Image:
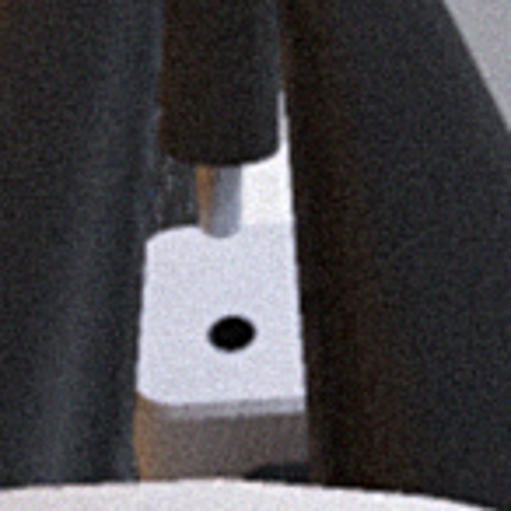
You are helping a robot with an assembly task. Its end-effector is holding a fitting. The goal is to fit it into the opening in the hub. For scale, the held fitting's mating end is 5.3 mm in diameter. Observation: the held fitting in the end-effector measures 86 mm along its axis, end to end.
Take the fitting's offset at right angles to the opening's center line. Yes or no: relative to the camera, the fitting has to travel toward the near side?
Yes
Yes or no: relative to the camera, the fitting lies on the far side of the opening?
Yes
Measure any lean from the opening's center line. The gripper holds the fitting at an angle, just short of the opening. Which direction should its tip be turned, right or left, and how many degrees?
Right, 6.5 degrees
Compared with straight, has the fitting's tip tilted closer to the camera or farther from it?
Closer to the camera.
